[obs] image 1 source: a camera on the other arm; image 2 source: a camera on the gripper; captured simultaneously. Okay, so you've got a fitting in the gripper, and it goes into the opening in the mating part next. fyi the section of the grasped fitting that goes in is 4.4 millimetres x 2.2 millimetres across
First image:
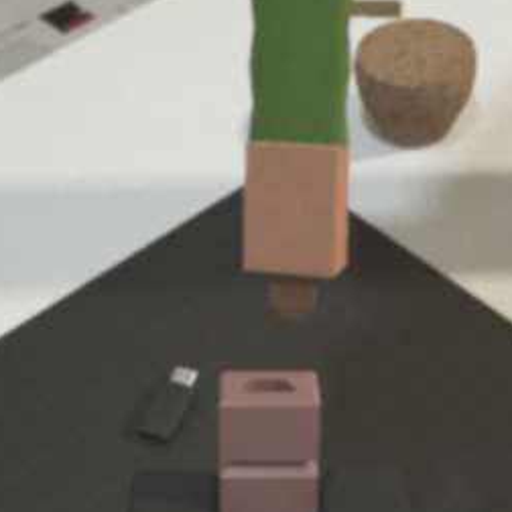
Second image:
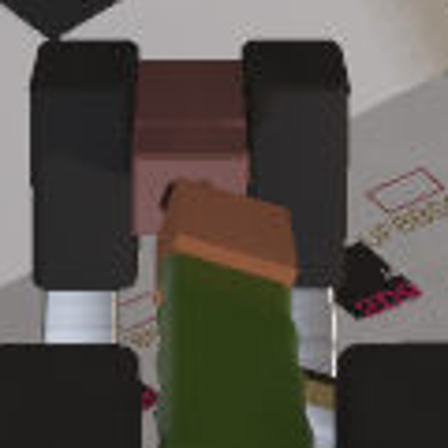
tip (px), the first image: [294, 318]
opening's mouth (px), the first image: [269, 385]
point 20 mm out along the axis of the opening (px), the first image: [271, 180]
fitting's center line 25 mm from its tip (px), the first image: [300, 51]
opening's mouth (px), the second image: [189, 196]
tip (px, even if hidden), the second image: [220, 201]
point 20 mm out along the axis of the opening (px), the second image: [189, 315]
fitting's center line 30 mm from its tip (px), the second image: [231, 371]
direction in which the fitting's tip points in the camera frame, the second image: [-0.04, -0.18, 0.98]
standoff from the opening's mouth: 5.9 mm
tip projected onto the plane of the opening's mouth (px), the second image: [219, 170]
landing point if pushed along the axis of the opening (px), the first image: [293, 375]

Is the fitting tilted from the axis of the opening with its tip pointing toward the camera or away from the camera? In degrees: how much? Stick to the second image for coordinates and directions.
away, 4 deg

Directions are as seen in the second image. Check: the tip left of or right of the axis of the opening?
right

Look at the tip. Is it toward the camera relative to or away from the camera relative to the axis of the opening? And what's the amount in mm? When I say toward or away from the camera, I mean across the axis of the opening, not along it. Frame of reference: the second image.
toward, 2.2 mm

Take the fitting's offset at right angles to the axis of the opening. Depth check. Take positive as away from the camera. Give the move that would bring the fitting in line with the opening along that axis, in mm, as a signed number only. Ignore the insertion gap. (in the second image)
+2.2

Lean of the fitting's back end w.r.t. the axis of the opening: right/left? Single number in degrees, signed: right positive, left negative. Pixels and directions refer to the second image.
1

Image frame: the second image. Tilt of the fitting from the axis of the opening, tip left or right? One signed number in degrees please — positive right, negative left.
-1

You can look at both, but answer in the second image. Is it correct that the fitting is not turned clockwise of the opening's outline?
No

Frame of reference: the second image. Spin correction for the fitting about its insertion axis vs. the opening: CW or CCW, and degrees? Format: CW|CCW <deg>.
CCW 18

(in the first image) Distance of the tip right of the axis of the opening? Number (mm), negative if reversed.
2.3

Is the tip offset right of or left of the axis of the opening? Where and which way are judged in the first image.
right
